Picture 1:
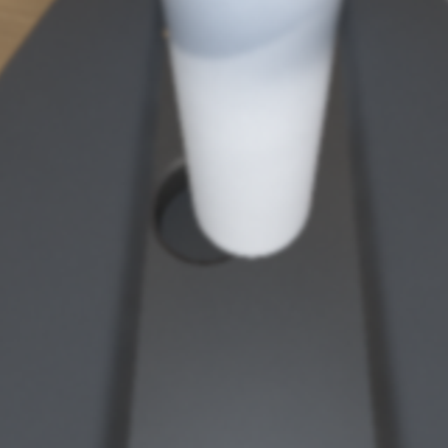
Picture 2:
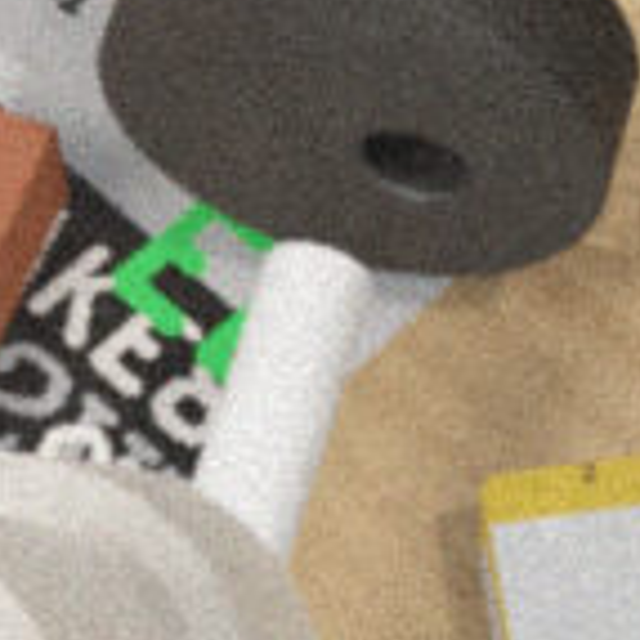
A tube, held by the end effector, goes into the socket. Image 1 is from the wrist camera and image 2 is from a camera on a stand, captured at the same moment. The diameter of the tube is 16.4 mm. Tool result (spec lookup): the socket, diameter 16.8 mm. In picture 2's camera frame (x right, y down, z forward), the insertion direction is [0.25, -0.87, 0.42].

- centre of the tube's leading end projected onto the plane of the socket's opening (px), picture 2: [363, 137]
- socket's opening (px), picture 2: [412, 167]
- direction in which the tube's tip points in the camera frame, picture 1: [0.00, 0.49, 0.87]
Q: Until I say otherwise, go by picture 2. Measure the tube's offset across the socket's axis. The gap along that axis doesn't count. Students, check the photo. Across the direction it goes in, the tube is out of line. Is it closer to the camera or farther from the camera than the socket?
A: Closer
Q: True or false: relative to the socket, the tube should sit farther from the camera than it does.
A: True
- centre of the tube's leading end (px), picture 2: [320, 274]
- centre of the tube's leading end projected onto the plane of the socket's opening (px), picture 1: [252, 239]
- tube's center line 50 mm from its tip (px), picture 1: [251, 62]
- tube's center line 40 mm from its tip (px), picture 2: [243, 511]
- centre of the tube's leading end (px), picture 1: [251, 197]
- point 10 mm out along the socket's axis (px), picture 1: [202, 189]
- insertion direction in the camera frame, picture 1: [0.00, 0.49, 0.87]
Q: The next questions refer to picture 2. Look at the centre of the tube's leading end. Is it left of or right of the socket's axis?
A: left
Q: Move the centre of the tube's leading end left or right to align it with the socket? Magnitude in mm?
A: right, 8.4 mm
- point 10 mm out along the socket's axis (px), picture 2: [395, 222]
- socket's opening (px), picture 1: [205, 207]
